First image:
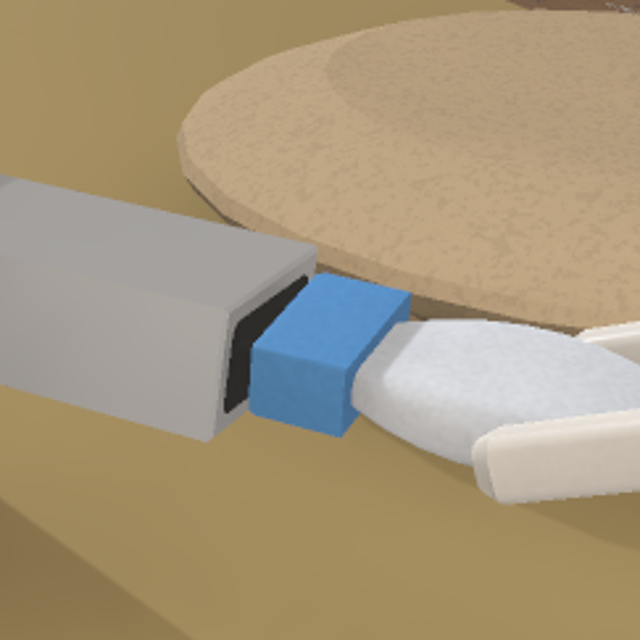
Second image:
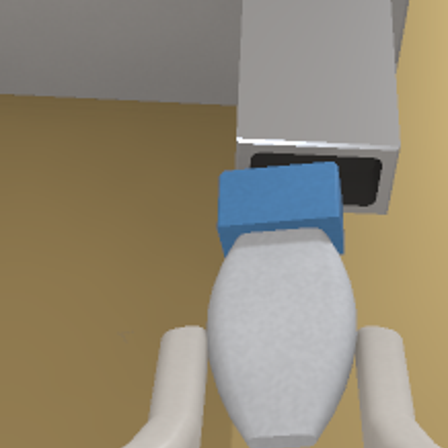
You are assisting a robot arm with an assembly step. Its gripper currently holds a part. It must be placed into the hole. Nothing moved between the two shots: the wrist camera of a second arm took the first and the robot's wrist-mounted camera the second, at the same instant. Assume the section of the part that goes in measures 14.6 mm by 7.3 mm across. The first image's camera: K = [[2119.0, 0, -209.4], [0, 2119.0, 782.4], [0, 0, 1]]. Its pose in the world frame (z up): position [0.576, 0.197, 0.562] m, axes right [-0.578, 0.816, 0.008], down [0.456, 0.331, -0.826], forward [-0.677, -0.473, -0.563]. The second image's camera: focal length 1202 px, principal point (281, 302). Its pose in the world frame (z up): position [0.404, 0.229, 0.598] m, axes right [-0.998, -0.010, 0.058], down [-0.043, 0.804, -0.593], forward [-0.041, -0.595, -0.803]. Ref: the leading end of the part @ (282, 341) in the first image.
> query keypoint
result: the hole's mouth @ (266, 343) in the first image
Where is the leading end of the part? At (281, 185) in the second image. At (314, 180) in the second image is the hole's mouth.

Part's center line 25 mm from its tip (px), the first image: (550, 407)
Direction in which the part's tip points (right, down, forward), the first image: [-0.82, -0.33, 0.47]
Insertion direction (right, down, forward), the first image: [-0.82, -0.33, 0.47]
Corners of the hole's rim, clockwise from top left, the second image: (250, 151), (383, 158), (374, 206), (248, 200)
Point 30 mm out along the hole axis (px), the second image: (316, 375)
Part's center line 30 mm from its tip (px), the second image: (281, 387)
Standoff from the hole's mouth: 3.3 mm
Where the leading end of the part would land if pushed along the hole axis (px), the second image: (281, 165)
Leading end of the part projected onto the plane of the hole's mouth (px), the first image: (250, 333)

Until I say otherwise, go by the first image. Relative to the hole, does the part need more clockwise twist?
Yes.

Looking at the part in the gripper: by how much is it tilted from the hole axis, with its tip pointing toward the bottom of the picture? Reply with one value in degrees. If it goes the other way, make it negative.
0

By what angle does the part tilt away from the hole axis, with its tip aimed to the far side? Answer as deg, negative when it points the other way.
-1

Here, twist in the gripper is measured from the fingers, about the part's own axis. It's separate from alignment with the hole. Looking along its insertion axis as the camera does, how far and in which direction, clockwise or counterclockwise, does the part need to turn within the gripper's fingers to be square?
It needs to turn 7° clockwise in the fingers.

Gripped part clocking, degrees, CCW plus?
+7°

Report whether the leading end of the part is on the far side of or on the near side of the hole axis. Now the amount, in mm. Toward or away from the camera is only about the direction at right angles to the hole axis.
Near side, 4.9 mm

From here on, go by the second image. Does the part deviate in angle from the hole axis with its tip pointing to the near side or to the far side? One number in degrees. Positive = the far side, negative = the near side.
0
